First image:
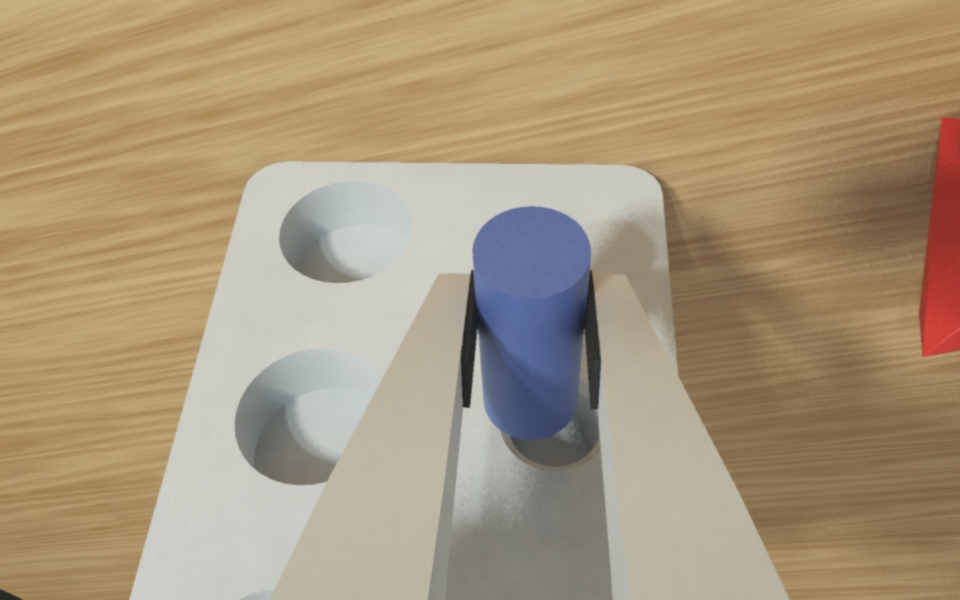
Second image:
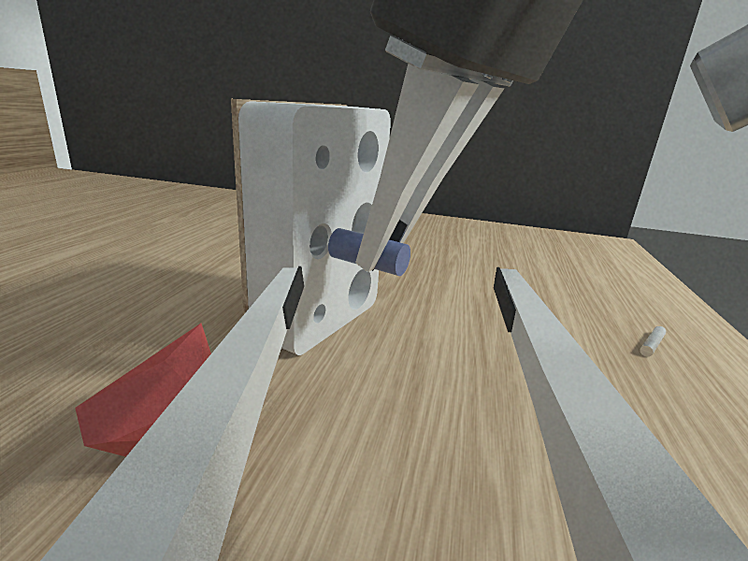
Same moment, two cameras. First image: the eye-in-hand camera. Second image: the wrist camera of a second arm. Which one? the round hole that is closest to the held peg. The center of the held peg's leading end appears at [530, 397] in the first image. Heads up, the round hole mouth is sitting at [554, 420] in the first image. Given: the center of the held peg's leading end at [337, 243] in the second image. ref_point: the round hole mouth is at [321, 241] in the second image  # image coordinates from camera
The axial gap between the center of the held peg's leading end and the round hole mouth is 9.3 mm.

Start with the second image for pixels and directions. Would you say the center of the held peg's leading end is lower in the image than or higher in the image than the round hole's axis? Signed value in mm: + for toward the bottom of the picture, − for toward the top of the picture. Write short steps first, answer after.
Leading end at [337, 243], round hole at [321, 241]
Gap along the axis ≈ 9.3 mm
Pushed straight in, it lands at [325, 240]
Its miss has a component of 2.5 px toward the top of the picture
Scale that way ≈ 1.47 px/mm
Offset = 2.5 / 1.47 = 1.7 mm
Answer: -1.7

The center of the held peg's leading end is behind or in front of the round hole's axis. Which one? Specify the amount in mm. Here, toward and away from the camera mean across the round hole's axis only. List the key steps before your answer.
The second image: leading end at [337, 243], round hole at [321, 241]
The first image: leading end at [530, 397], round hole at [554, 420]
Let g be the gap along the axis, d the offset away from the second image's camera, and s the offset downward in the second image
s ≈ -1.7 mm
In the second image it looks 10.6 mm out along the axis: 0.82 g + 0.57 d = 10.6
In the first image it looks -5.4 mm across the axis (right is positive): -0.94 d + 0.34 s = -5.4
Solving: g = 9.4 mm, d = 5.1 mm
Answer: behind, 5.1 mm
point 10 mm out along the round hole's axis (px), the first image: [555, 397]
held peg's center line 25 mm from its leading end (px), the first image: [530, 332]
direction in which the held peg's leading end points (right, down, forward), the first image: [0.04, 0.59, 0.81]
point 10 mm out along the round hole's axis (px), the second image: [333, 244]
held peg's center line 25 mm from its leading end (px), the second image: [368, 251]
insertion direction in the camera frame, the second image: [-0.86, -0.25, 0.44]
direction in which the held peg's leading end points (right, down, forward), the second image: [-0.86, -0.25, 0.44]
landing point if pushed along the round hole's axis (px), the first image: [530, 418]
